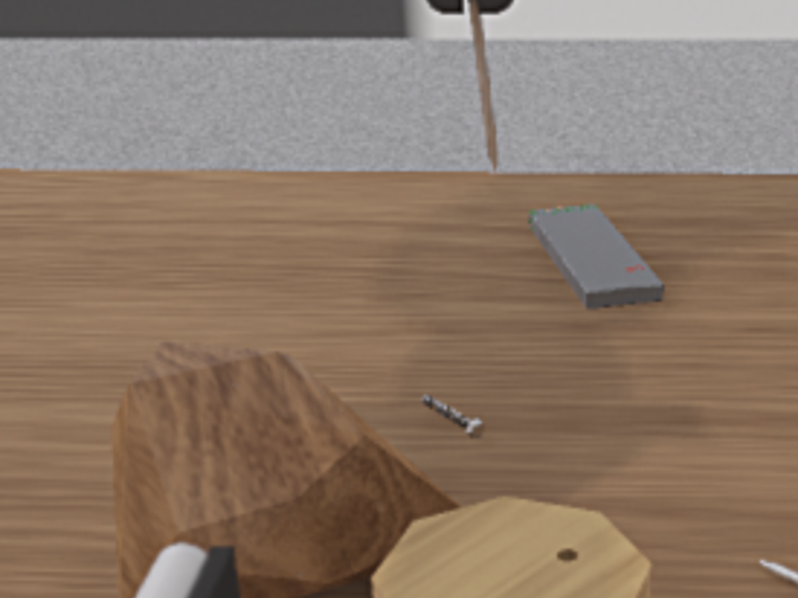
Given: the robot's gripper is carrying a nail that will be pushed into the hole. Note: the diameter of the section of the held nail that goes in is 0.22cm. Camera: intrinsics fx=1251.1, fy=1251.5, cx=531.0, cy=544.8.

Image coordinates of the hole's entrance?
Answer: (567,555)
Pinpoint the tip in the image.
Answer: (495,170)
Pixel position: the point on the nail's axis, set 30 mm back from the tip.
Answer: (474,5)
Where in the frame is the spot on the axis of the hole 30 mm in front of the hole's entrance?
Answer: (568,421)
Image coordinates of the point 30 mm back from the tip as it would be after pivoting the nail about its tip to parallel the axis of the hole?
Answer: (490,1)
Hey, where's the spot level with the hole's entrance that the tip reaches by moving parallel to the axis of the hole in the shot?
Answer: (504,471)
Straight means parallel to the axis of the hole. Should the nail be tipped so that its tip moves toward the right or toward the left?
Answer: Its tip should move toward the left.
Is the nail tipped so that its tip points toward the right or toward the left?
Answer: Its tip points toward the right.
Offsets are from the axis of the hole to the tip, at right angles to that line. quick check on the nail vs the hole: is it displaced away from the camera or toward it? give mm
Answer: away from the camera, 32.3 mm
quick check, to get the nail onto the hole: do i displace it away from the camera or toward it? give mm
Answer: toward the camera, 32.3 mm
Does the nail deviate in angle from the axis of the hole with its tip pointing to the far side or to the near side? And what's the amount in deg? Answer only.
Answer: far side, 5 deg
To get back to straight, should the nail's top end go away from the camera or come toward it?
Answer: Away
